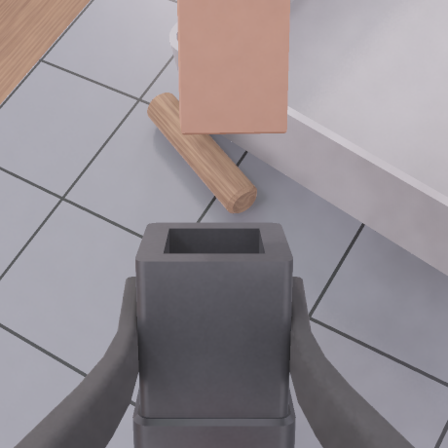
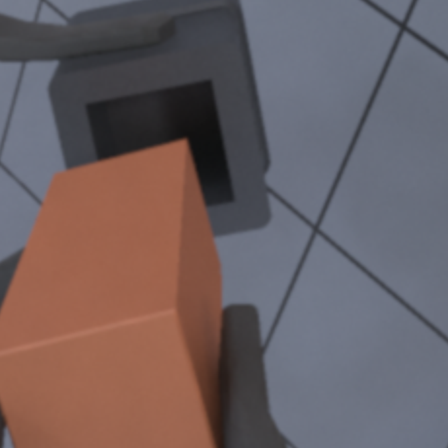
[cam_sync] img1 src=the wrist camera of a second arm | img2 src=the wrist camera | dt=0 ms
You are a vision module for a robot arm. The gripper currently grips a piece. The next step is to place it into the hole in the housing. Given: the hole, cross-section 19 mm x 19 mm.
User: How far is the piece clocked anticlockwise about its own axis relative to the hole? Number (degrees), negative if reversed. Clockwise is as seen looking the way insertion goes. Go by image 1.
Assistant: 4
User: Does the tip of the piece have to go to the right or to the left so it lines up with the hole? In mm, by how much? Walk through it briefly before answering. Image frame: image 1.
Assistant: Tip at [230, 127], hole at [214, 240]
Gap along the axis ≈ 22.6 mm
Pushed straight in, it lands at [229, 244]
Its miss has a component of 15.0 px to the right
Scale that way ≈ 5.09 px/mm
Offset = 15.0 / 5.09 = 2.9 mm
Final answer: 2.9 mm left
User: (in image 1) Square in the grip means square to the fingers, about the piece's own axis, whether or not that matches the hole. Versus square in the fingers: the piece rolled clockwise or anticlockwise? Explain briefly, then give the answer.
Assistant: Across its tip, its midline runs from [180, 128] to [279, 126]
Square in the fingers, that would run from [182, 126] to [279, 128]
So it's rolled about 17° anticlockwise
Final answer: Anticlockwise
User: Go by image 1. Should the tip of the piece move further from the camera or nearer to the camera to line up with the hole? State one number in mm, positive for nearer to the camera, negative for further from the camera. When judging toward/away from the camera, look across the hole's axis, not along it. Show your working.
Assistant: Image 1: tip at [230, 127], hole at [214, 240]
Image 2: tip at [138, 219], hole at [160, 153]
Let g be the gap along the axis, d the offset away from image 1's camera, and s the offset to the right in image 1
s ≈ 3.0 mm
In image 1 it looks 20.9 mm out along the axis: 0.96 g + 0.27 d = 20.9
In image 2 it looks -2.3 mm across the axis (right is positive): 0.96 d + 0.26 s = -2.3
Solving: g = 22.7 mm, d = -3.2 mm
Final answer: -3.2
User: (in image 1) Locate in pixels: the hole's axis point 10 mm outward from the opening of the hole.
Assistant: [214, 190]
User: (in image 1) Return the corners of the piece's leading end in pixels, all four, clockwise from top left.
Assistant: [179, 122], [272, 120], [286, 133], [181, 135]
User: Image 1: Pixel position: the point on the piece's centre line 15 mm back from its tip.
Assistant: [230, 42]
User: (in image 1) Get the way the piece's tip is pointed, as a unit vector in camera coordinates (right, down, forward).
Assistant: [0.00, 0.95, 0.31]
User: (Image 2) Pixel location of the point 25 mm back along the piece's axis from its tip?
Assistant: [128, 279]
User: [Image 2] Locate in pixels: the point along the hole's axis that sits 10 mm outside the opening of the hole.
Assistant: [159, 170]
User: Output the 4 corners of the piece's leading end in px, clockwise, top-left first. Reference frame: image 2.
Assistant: [54, 172], [186, 138], [221, 265], [92, 297]
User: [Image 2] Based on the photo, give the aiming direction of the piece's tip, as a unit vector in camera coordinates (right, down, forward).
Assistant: [0.05, -0.31, 0.95]
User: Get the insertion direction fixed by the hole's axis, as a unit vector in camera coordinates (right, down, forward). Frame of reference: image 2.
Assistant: [0.04, -0.31, 0.95]
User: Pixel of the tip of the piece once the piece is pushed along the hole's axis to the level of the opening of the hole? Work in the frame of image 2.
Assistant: [143, 176]
